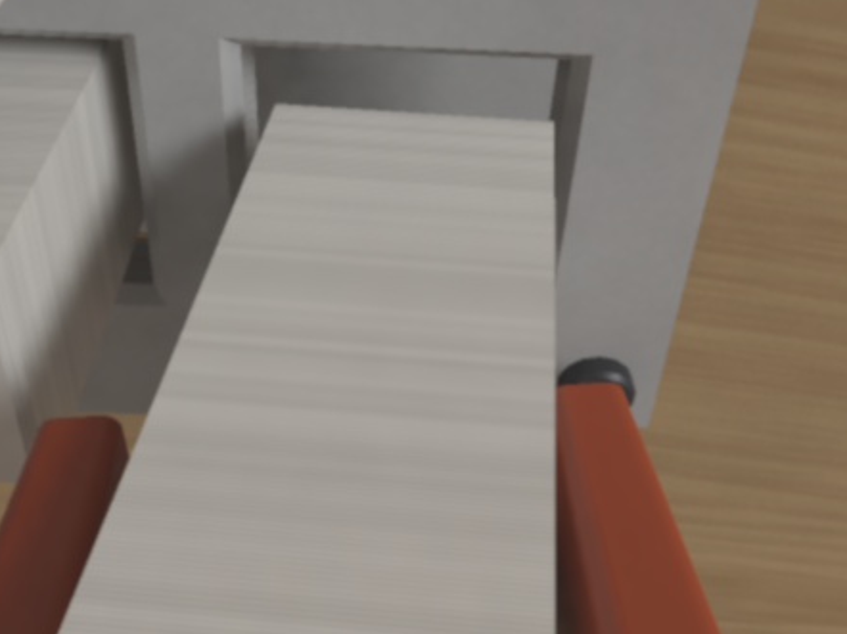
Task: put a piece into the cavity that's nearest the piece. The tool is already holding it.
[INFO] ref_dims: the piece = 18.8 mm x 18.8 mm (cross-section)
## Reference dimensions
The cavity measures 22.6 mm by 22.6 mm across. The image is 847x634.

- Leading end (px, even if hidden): (415, 213)
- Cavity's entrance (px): (400, 192)
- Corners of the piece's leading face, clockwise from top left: (288, 107), (543, 123), (528, 307), (304, 290)
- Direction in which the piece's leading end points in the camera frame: [0.08, -0.54, 0.84]
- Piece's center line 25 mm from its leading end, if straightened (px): (409, 530)
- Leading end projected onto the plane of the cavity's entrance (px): (415, 203)
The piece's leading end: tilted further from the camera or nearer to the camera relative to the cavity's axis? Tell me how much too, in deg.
0 degrees
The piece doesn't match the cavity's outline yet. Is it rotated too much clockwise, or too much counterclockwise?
It's rotated too much counterclockwise.
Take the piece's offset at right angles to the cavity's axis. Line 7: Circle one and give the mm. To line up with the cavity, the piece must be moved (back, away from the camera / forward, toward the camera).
Forward, toward the camera, 1 mm
